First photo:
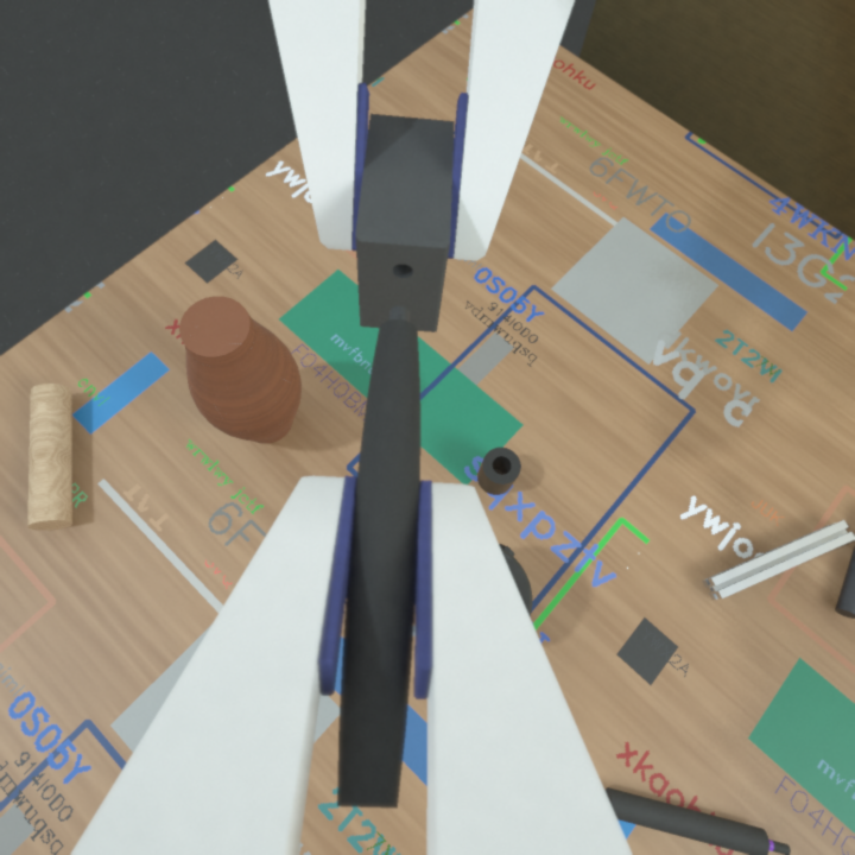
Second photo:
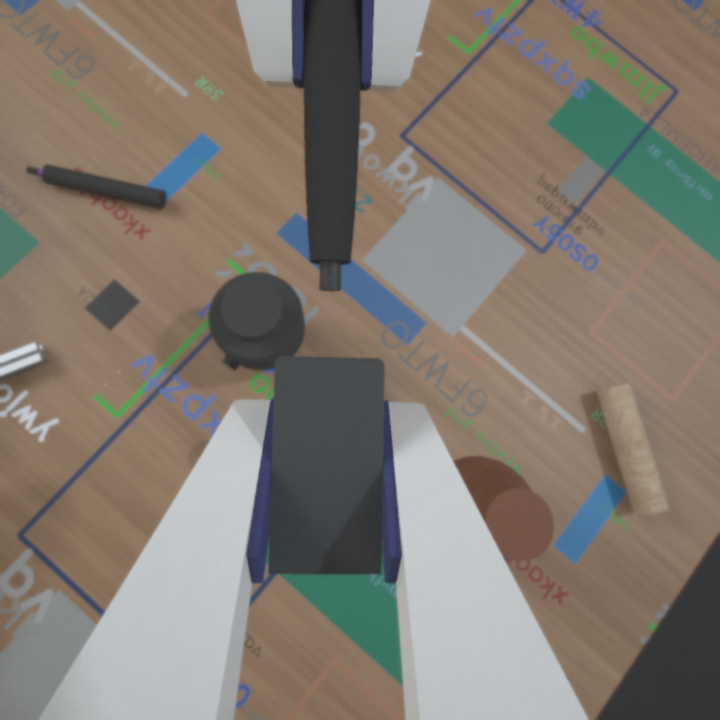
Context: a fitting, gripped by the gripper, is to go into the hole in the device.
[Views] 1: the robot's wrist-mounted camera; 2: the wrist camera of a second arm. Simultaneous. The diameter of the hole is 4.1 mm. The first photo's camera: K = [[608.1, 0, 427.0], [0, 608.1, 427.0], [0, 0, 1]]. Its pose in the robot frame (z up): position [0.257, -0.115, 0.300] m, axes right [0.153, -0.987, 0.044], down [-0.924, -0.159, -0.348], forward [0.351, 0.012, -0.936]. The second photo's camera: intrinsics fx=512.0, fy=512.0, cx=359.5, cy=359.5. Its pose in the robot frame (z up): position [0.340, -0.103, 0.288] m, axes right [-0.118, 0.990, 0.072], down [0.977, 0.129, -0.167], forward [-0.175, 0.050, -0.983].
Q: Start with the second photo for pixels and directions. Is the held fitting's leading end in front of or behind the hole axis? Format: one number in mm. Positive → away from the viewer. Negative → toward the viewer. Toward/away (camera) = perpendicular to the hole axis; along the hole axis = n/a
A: -2.6
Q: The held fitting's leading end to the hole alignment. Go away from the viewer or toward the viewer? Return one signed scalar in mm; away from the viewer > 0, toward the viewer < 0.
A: 2.6
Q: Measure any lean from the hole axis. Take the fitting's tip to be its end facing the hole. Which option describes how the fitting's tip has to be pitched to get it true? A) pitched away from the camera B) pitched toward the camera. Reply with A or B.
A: B
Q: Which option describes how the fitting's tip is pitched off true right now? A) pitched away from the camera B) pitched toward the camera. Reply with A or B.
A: A
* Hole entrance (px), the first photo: (402, 271)
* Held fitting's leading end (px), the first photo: (399, 312)
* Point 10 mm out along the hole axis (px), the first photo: (399, 313)
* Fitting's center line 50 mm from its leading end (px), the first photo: (381, 583)
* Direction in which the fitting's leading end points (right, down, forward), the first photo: [0.02, -0.85, 0.53]
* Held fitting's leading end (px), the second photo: (330, 290)
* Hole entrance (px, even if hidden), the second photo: (328, 360)
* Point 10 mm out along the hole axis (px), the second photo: (330, 303)
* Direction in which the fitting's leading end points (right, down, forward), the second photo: [-0.01, 1.00, 0.04]
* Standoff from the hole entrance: 11.8 mm
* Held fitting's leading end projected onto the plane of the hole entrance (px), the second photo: (328, 359)
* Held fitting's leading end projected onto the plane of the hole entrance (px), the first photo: (403, 261)
